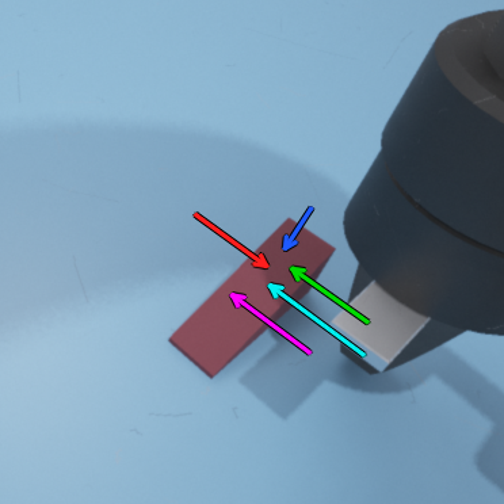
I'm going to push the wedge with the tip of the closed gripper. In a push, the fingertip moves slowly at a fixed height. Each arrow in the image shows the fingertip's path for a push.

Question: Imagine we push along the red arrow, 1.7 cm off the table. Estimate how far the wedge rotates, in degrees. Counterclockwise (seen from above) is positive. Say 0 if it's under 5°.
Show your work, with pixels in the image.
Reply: The push goes from (195, 214) to (266, 266).
In the image, it goes mostly right.
The center of mass is at (261, 290). Projected to the push's height, it's at (266, 281).
The push's line passes above the center of mass.
Pushing right, above the center of mass, turns it clockwise.
Answer: -16
